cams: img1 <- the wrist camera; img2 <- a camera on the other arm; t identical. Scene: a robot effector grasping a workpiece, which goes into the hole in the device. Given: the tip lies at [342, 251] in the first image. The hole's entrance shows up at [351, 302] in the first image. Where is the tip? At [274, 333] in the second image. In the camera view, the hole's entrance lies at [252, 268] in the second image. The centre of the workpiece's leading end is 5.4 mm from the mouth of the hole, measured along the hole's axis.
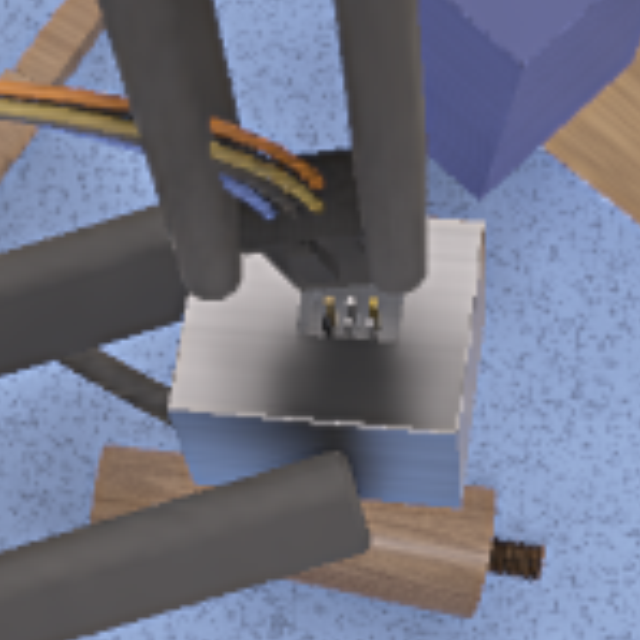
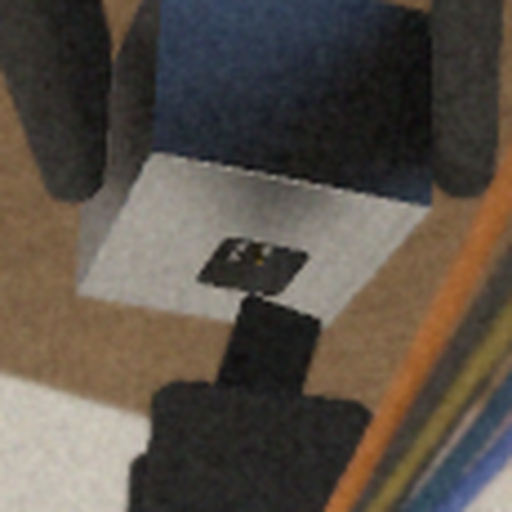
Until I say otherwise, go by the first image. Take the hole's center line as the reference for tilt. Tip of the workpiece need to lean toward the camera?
Yes

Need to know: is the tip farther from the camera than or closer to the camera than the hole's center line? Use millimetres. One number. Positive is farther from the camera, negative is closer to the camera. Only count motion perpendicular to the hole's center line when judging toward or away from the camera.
2

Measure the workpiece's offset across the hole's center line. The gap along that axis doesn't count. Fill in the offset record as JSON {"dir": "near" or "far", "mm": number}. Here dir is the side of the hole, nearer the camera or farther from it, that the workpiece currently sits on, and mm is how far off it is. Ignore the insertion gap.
{"dir": "far", "mm": 2}

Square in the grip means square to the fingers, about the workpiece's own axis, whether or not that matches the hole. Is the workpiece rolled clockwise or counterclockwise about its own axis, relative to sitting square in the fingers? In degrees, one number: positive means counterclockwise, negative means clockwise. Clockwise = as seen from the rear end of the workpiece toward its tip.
1

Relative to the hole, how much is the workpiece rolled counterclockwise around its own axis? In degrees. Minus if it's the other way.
7

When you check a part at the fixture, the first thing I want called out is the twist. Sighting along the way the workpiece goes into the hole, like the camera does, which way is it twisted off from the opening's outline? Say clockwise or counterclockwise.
counterclockwise

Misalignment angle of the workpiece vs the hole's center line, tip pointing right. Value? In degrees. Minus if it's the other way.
11
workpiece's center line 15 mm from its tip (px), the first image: [297, 197]
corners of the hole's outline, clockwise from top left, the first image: [306, 262], [407, 270], [397, 342], [295, 334]
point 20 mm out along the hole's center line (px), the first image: [332, 173]
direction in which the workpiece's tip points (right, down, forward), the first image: [0.23, 0.04, 0.97]
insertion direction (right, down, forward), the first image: [0.08, 0.30, 0.95]
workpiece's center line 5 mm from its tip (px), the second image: [257, 385]
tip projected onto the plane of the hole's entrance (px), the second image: [277, 269]
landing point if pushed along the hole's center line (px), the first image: [346, 283]

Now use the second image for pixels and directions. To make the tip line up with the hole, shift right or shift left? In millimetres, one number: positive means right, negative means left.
-2

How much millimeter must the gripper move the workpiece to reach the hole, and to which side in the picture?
2 mm to the left
